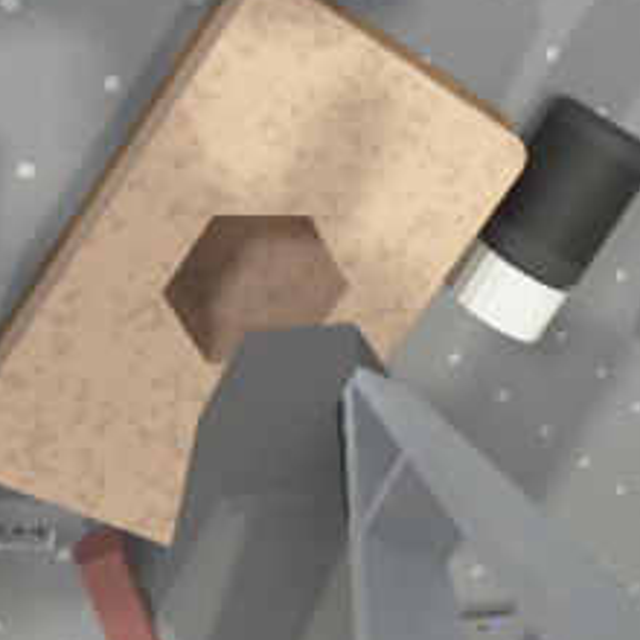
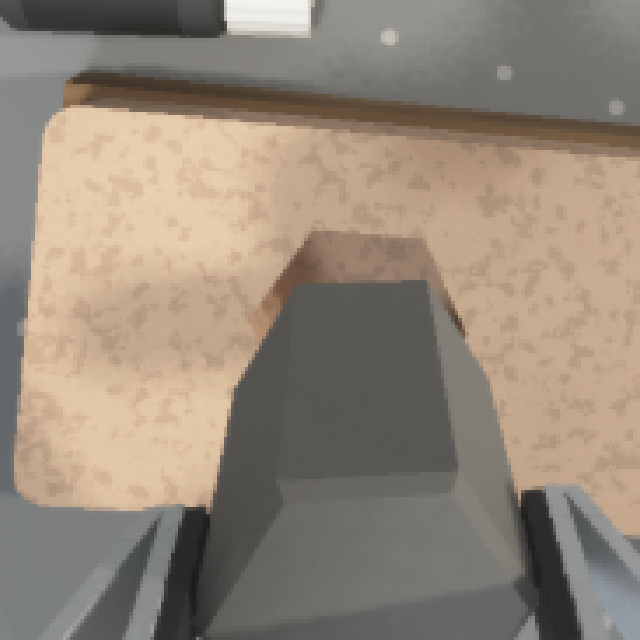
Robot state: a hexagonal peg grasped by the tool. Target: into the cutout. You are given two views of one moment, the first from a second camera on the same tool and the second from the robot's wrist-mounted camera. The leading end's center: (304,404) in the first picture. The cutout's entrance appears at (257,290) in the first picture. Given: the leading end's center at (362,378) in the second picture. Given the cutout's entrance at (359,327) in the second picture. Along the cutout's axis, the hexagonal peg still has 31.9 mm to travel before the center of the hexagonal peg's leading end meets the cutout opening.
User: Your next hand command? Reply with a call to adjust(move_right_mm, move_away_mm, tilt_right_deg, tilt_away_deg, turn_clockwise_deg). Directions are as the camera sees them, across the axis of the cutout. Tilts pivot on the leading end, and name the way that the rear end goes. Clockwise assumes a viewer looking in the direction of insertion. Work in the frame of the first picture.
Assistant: adjust(-2.2, -2.7, 8, 6, 6)
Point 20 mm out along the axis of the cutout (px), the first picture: (273,350)
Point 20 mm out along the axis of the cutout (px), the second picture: (358,373)
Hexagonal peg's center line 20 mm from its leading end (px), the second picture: (365,480)
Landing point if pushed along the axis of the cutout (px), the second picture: (363,304)
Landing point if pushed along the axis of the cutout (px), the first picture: (274,299)
